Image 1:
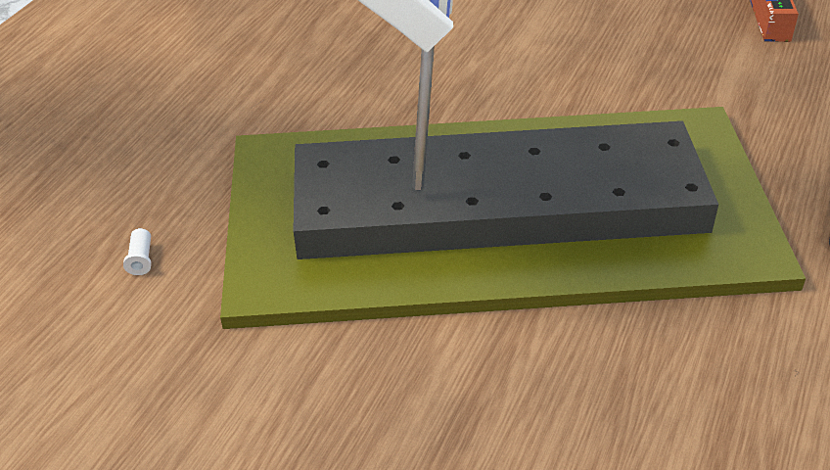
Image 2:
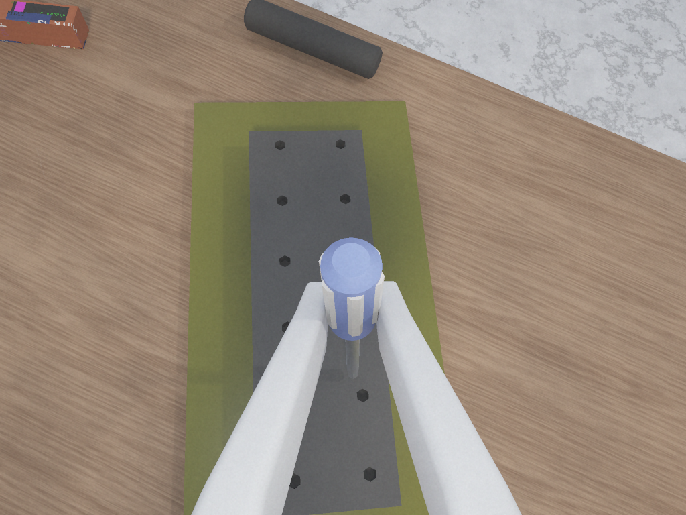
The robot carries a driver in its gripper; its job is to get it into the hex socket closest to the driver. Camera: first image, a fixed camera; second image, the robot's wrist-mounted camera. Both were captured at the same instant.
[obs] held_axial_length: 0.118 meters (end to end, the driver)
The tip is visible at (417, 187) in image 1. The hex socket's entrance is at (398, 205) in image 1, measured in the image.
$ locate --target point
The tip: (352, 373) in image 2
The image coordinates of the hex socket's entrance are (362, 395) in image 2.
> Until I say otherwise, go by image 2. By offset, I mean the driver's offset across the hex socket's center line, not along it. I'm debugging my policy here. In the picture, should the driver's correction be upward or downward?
Downward

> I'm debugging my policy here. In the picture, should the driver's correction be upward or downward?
Downward

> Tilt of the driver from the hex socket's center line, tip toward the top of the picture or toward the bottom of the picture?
Down

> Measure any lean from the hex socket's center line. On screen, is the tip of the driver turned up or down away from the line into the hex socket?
down

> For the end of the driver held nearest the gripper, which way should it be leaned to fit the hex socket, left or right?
right

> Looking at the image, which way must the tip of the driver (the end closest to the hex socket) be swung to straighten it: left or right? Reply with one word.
left

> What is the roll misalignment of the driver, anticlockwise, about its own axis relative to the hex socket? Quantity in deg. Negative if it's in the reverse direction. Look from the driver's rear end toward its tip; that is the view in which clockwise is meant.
-4

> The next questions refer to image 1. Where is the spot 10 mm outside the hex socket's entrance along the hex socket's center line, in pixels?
(397, 188)

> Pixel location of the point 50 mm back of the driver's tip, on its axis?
(425, 87)

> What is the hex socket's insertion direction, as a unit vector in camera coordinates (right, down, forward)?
[0.02, 0.73, 0.68]

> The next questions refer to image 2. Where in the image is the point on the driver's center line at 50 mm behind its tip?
(352, 341)

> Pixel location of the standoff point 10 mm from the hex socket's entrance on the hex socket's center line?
(365, 392)

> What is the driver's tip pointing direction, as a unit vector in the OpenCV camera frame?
[0.02, 0.43, 0.90]

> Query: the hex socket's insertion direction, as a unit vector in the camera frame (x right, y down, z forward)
[-0.09, 0.36, 0.93]

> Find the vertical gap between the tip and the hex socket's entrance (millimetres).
6.0 mm

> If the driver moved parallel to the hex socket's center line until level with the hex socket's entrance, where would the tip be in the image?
(351, 375)

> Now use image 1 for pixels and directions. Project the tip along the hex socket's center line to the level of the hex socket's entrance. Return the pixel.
(418, 198)
